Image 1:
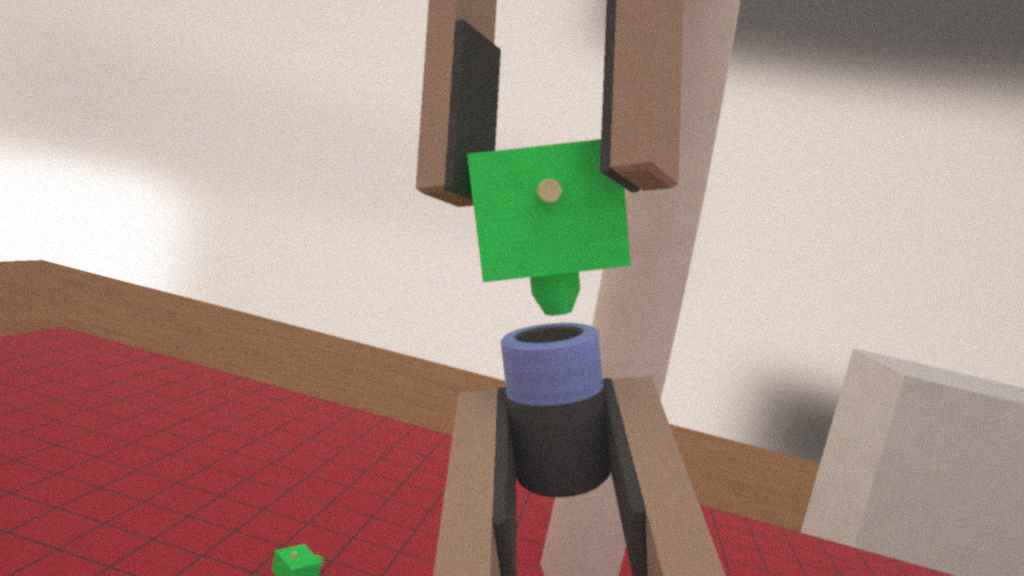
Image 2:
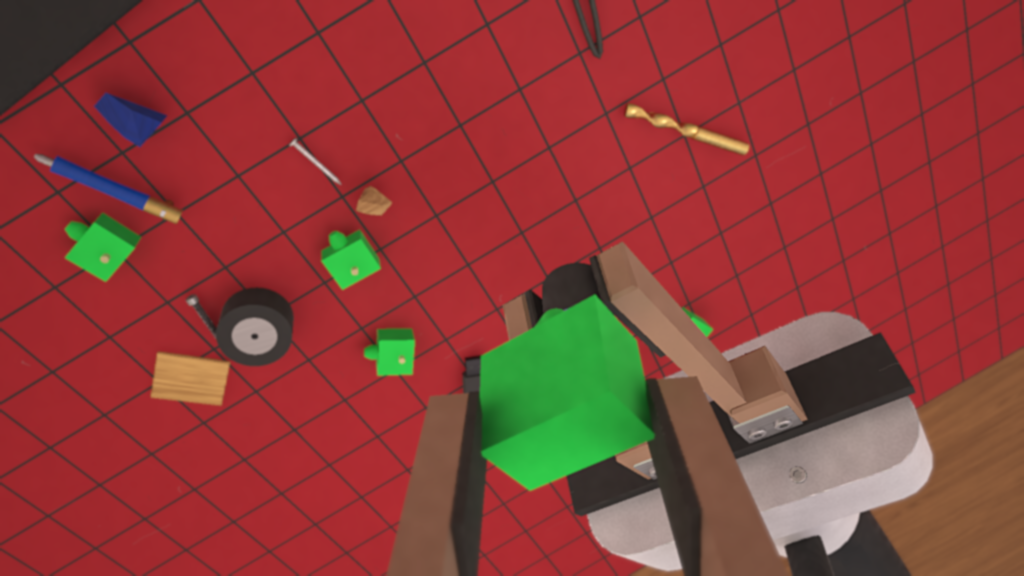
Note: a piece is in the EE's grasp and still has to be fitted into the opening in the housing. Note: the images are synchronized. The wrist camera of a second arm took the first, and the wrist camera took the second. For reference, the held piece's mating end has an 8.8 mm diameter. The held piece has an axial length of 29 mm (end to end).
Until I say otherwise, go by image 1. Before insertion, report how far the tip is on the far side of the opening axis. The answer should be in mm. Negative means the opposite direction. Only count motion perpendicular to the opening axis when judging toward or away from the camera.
14
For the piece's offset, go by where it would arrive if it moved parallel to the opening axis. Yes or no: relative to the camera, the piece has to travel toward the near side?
Yes
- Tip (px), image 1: (558,312)
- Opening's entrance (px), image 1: (548,333)
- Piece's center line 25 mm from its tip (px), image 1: (543,170)
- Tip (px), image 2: (555,318)
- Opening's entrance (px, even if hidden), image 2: (584,363)
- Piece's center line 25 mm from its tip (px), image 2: (565,424)
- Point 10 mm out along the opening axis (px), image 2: (589,401)
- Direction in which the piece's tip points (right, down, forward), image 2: [-0.01, -0.66, 0.75]
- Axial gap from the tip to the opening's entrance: 0 mm
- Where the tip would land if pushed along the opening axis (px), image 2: (555,317)
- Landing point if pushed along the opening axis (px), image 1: (558,313)
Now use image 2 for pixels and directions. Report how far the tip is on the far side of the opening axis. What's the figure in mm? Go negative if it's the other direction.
-14
